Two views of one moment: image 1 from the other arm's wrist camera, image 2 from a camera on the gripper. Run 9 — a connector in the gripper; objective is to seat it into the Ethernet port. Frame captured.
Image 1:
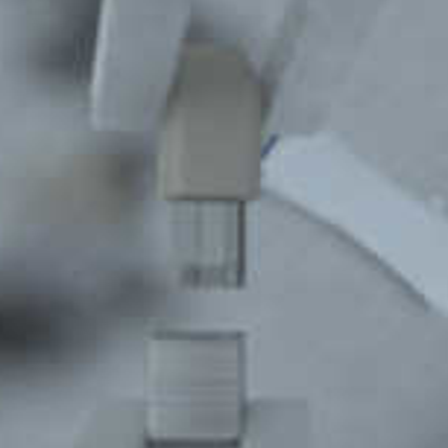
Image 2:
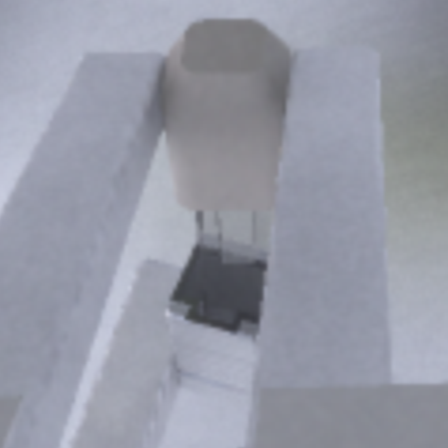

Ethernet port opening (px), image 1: [199, 334]
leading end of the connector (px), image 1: [207, 287]
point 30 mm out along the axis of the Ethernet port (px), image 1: [200, 155]
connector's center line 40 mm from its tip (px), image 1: [211, 57]
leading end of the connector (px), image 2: [241, 229]
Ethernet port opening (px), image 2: [228, 283]
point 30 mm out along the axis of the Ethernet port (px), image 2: [212, 162]
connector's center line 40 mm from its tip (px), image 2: [225, 52]
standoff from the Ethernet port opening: 7.7 mm
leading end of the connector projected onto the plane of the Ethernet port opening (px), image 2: [244, 258]
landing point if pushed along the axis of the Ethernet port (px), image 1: [207, 332]
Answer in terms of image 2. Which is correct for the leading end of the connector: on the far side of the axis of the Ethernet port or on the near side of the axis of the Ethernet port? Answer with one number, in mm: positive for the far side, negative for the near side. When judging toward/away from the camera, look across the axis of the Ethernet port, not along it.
3.6
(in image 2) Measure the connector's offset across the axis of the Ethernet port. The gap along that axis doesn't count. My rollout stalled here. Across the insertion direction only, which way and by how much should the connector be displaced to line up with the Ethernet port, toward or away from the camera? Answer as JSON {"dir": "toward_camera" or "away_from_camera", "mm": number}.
{"dir": "toward_camera", "mm": 3.6}
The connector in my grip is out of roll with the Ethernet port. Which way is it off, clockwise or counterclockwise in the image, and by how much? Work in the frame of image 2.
Counterclockwise, by 18°.
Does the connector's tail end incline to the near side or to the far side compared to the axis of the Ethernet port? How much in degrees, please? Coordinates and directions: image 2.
0°
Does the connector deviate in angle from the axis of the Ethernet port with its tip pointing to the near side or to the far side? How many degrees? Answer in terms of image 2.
0°
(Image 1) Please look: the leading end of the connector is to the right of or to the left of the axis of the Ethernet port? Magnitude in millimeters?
right, 1.3 mm
